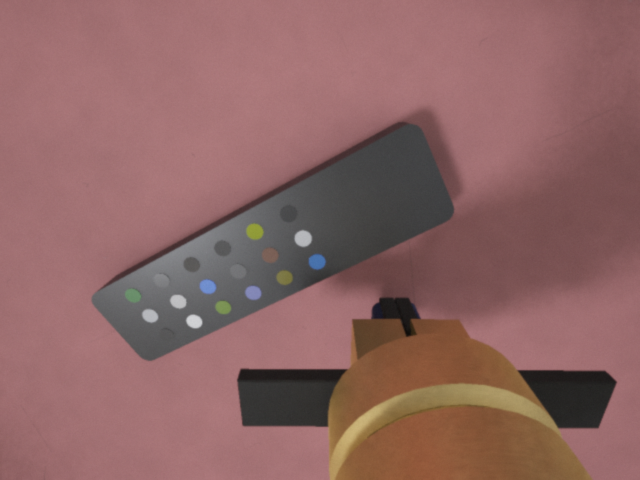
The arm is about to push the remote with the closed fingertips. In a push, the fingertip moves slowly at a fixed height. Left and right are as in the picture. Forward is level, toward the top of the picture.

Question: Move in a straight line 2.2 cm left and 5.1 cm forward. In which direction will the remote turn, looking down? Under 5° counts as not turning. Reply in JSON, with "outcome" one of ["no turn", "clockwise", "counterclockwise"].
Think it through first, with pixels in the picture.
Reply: The push goes from [392, 313] to [348, 208].
In the picture, it goes mostly up.
The center of mass is at [265, 251].
The push's line passes right of the center of mass.
Pushing up, right of the center of mass, turns it counterclockwise.
Answer: {"outcome": "counterclockwise"}
